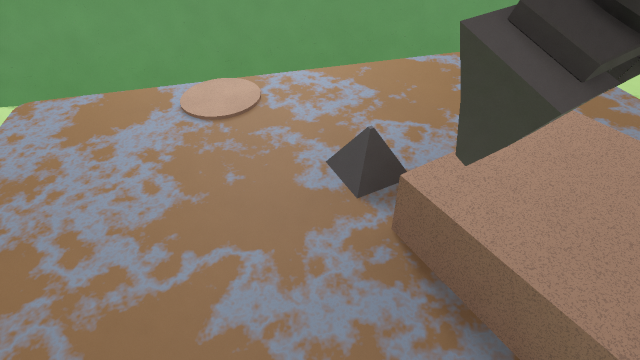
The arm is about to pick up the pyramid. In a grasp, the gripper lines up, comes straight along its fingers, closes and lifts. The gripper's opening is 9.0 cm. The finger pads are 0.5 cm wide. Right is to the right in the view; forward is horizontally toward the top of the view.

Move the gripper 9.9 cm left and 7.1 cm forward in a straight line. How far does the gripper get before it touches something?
All the way
